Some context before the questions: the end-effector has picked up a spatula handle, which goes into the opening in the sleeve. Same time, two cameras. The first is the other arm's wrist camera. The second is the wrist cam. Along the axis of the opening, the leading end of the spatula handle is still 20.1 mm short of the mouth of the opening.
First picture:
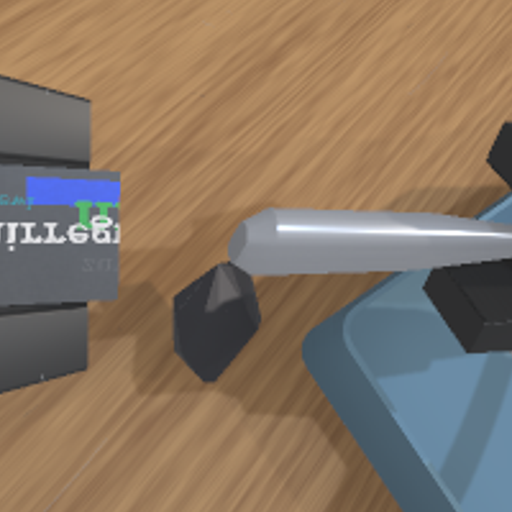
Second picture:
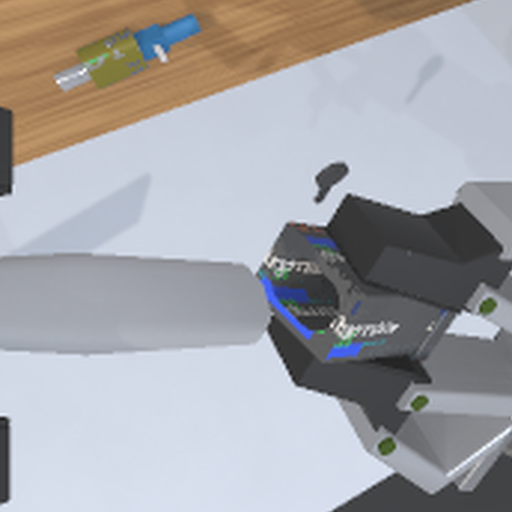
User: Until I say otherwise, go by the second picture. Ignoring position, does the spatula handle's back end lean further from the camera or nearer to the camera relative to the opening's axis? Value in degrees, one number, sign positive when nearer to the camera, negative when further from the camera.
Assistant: 0

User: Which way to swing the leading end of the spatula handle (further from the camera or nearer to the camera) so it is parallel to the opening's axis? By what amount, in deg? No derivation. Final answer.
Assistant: 0 degrees

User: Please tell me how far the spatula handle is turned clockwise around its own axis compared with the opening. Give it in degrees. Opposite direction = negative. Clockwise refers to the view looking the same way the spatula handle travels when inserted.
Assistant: 33

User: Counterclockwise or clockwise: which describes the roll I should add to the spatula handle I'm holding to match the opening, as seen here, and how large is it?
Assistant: Counterclockwise, 33°.

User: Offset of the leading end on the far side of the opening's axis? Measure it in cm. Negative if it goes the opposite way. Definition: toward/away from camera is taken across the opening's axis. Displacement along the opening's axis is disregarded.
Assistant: -0.53

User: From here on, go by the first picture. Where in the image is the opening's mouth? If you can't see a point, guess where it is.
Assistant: (98, 234)

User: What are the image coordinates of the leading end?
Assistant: (237, 242)

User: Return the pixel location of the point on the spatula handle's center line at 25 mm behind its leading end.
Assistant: (365, 242)

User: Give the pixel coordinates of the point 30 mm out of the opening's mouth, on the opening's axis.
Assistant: (278, 235)

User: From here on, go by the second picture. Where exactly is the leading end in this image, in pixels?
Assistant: (258, 303)

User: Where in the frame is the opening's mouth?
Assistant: (304, 291)

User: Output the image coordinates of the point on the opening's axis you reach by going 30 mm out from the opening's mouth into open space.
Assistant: (198, 289)

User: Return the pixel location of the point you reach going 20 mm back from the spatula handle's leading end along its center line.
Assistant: (176, 303)

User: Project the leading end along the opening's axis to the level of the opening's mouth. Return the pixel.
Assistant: (324, 303)

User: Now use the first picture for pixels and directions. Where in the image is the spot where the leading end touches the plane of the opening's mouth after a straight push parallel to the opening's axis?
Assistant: (106, 242)
